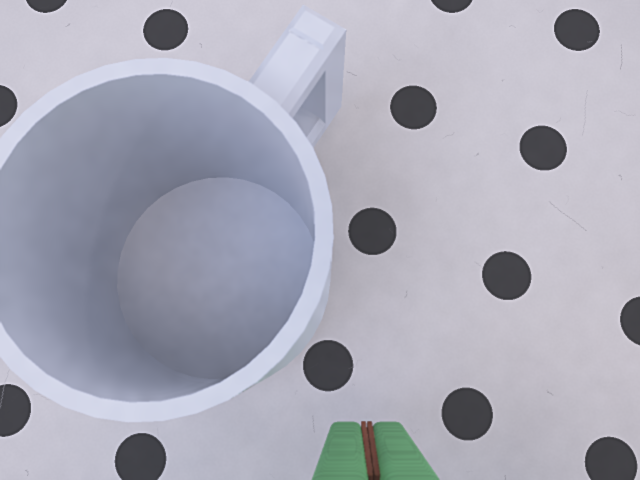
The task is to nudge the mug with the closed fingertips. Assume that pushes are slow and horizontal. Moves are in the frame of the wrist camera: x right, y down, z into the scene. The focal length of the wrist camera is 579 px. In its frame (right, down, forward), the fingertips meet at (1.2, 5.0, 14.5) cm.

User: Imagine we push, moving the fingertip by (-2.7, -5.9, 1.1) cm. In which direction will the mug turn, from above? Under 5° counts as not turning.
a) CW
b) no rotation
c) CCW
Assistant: c

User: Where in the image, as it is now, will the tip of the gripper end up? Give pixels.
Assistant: (261, 206)

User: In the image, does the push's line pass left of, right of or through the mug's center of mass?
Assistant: Right of it
